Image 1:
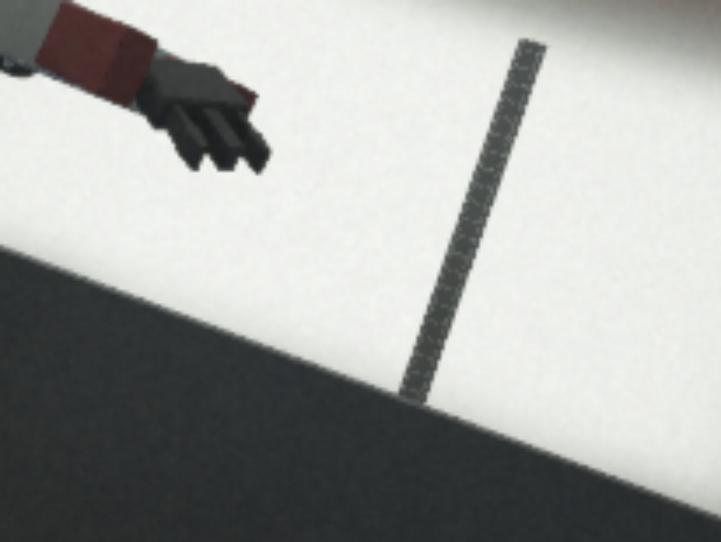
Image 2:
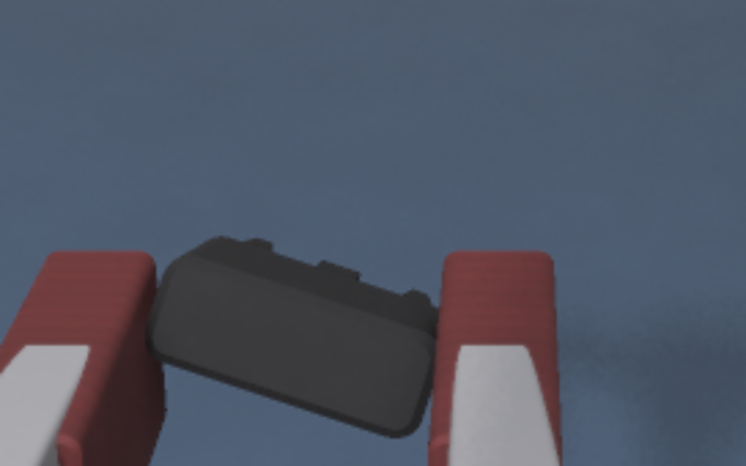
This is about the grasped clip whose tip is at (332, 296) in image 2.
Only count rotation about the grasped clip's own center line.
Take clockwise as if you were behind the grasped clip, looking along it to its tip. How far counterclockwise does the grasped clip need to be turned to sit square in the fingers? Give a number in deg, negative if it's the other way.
+18

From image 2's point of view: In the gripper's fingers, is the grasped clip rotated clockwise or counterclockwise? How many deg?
clockwise, 18 degrees
